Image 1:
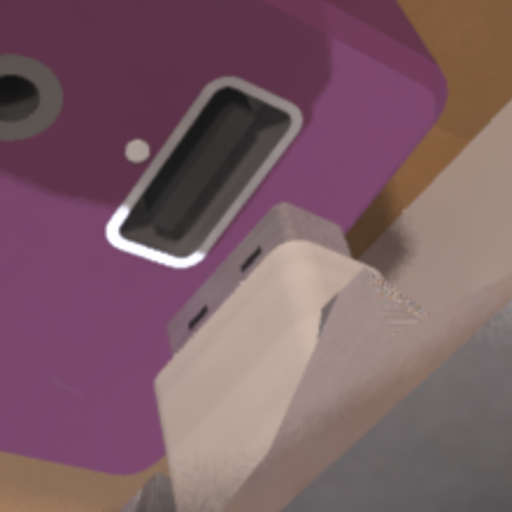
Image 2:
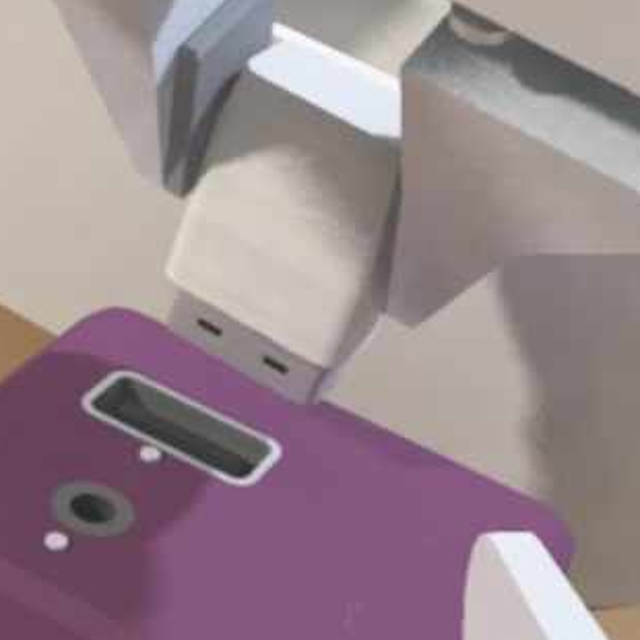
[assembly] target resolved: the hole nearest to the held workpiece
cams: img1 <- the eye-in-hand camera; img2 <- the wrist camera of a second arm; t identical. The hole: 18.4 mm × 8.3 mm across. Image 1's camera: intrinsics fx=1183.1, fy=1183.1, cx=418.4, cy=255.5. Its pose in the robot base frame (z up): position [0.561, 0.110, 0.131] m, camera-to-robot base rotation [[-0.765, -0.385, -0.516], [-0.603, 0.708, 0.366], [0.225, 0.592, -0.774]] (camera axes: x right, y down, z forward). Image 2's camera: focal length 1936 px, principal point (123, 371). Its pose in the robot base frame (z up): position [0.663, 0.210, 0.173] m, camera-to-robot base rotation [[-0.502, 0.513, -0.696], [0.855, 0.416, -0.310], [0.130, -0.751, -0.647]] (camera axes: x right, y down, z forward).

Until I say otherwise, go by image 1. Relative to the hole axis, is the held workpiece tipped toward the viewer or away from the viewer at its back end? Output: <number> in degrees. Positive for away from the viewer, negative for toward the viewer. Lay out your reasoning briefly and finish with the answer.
If it were straight, the held workpiece would be seen about 44° from end-on
It's seen about 47° from end-on
Its back end leans 47 - 44 = 3° away from the viewer, so its tip points toward the viewer
So: 3
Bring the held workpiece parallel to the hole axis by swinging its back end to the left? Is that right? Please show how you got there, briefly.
Tip at (252, 278)
10 mm back along its center line: (275, 362)
If it were straight, that would be at (280, 356)
The difference has a component of 6.6 px to the left
At about 12.09 px/mm, that's 6.6 / 12.09 = 0.5 mm
Its back end leans asin(0.5 / 10) = 3° that way, so its tip points to the right
So: No
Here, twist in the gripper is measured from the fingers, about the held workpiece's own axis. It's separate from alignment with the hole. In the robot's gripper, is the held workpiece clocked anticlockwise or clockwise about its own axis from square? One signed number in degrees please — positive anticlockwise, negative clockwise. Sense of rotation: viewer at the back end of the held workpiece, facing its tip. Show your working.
Across its tip, its midline runs from (196, 339) to (313, 212)
Square in the fingers, that would run from (194, 339) to (314, 213)
So it's rolled about 1° anticlockwise
So: 1
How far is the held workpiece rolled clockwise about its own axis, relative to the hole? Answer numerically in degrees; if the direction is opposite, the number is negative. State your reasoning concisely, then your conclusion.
Across its tip, its midline runs from (196, 339) to (313, 212)
Matched to the hole, that would run from (198, 340) to (311, 211)
So it's rolled about 2° clockwise
So: 2
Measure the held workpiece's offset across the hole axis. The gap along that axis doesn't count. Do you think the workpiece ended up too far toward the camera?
No
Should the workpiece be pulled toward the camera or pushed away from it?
pulled
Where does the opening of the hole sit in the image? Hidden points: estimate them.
(204, 176)
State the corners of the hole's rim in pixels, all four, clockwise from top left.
(221, 81), (298, 117), (188, 262), (111, 235)
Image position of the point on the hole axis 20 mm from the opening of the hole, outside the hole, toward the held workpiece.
(256, 328)
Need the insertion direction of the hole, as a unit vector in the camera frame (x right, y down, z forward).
[-0.33, -0.64, 0.69]
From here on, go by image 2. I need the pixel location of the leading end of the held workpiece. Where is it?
(250, 354)
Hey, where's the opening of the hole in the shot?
(181, 426)
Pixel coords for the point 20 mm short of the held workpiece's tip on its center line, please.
(312, 191)
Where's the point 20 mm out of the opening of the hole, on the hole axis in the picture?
(225, 262)
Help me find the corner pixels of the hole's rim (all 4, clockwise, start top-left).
(85, 405), (124, 373), (276, 447), (242, 483)
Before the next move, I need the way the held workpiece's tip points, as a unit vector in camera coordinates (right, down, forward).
[-0.27, 0.78, 0.56]
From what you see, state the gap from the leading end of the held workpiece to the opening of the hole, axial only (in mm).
8.1
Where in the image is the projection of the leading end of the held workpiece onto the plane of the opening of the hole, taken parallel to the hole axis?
(232, 418)
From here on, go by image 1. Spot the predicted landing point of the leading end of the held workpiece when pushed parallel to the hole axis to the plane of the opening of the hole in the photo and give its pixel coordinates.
(232, 221)
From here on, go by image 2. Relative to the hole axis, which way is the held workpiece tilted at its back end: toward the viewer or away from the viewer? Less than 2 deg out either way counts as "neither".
neither
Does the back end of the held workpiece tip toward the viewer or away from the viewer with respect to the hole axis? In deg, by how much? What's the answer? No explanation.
1 deg toward
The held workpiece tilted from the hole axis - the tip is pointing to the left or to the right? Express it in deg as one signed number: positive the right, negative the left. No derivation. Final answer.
-4
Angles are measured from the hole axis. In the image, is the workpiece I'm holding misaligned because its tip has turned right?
No
